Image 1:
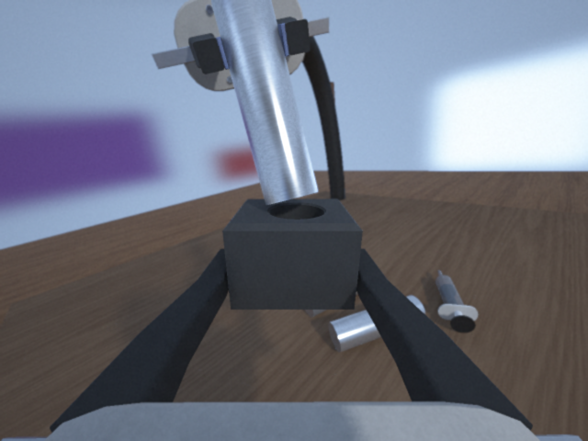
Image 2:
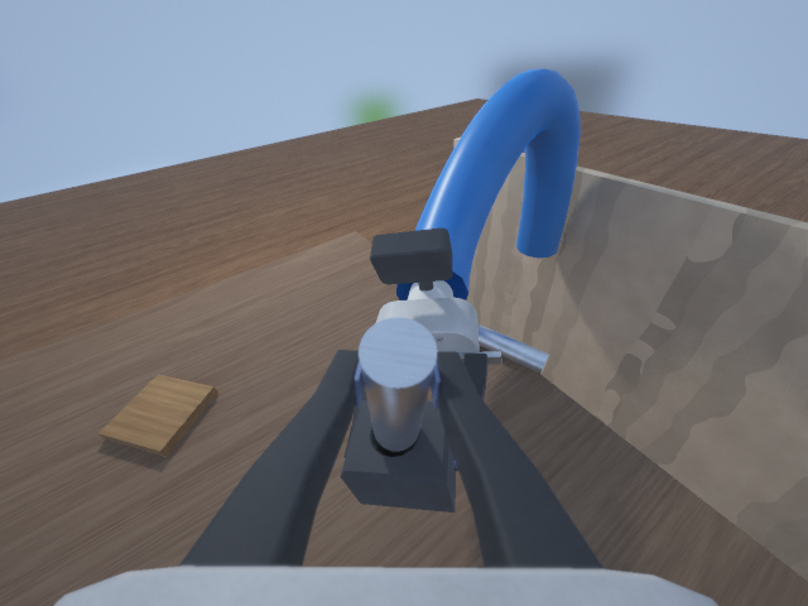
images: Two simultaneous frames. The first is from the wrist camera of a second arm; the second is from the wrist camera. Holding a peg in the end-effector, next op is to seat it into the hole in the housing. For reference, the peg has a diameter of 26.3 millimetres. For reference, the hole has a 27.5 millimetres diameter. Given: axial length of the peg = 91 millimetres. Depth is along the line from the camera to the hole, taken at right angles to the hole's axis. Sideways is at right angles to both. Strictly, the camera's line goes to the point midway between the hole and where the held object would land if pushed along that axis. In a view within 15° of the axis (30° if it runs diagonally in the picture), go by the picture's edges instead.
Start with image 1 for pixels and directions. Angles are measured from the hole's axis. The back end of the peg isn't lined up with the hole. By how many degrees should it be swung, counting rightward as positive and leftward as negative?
+15°
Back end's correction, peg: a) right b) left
a
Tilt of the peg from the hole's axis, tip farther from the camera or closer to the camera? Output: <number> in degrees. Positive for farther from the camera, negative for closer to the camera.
-13
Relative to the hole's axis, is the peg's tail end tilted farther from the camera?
yes
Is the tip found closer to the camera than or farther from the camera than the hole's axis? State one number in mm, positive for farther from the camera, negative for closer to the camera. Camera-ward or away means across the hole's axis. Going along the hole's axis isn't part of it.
-0.4
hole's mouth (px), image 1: [296, 209]
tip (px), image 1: [292, 198]
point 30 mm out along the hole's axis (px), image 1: [297, 147]
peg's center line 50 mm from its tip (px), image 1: [265, 94]
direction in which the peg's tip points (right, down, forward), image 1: [0.25, 0.96, 0.11]
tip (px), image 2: [396, 426]
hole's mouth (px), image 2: [394, 432]
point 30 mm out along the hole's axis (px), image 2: [382, 402]
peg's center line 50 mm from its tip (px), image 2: [397, 394]
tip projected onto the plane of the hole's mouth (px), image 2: [398, 431]
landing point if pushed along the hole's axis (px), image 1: [292, 210]
